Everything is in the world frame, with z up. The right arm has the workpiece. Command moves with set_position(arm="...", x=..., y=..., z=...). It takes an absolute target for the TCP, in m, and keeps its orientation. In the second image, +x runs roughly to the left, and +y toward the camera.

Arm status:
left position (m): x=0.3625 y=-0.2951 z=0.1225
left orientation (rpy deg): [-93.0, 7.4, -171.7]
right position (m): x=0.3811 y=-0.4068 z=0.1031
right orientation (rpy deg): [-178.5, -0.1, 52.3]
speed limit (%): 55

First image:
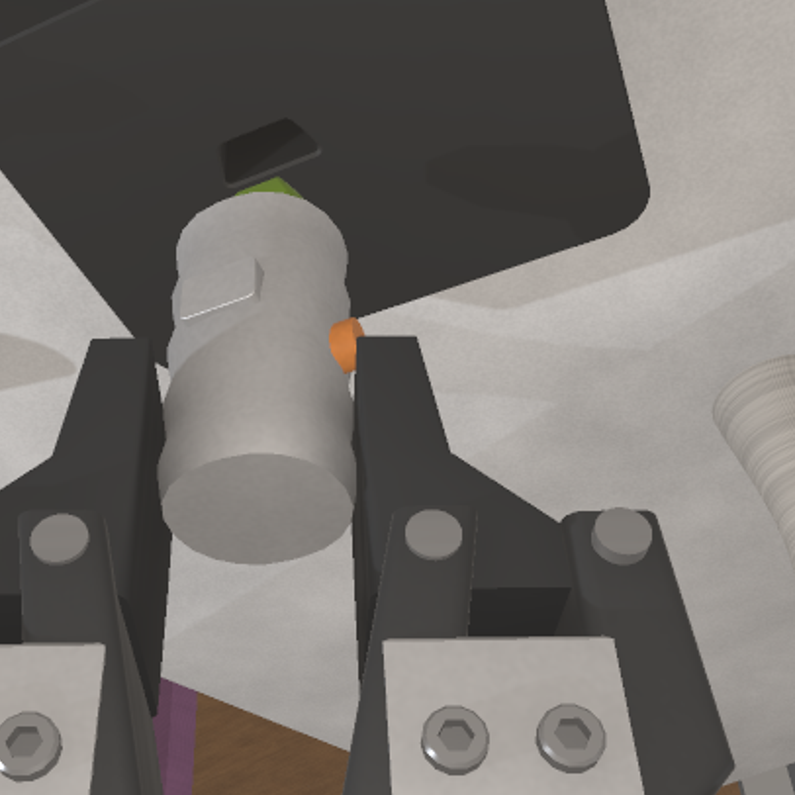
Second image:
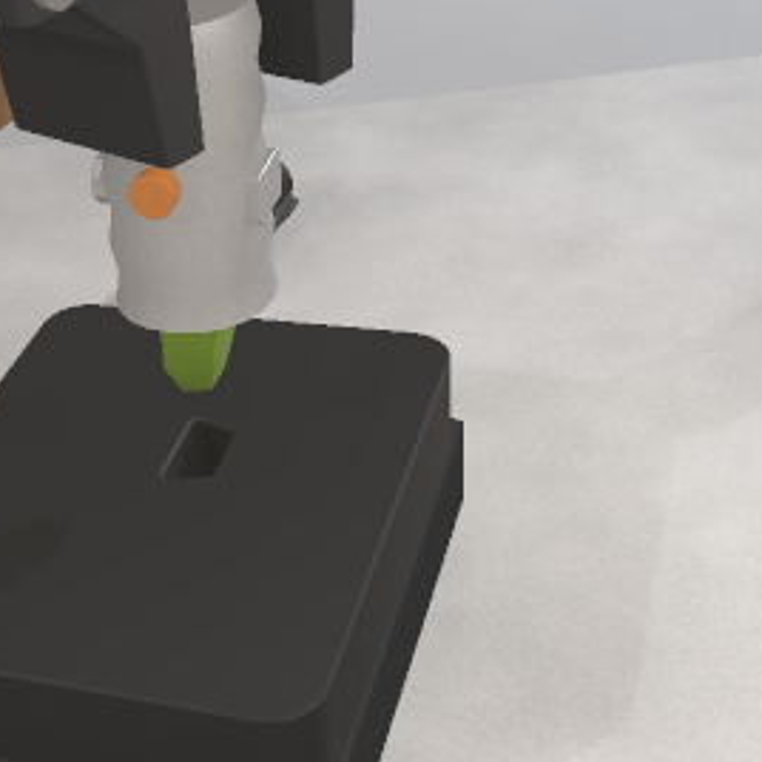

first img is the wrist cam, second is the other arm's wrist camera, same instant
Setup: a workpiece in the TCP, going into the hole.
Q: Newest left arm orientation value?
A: [-93.0, 7.4, -171.7]

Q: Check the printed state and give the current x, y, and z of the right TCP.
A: x=0.3811 y=-0.4068 z=0.1031

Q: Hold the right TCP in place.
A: set_position(arm="right", x=0.3811, y=-0.4068, z=0.1031)

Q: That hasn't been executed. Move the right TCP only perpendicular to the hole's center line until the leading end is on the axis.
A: set_position(arm="right", x=0.3828, y=-0.4083, z=0.1031)
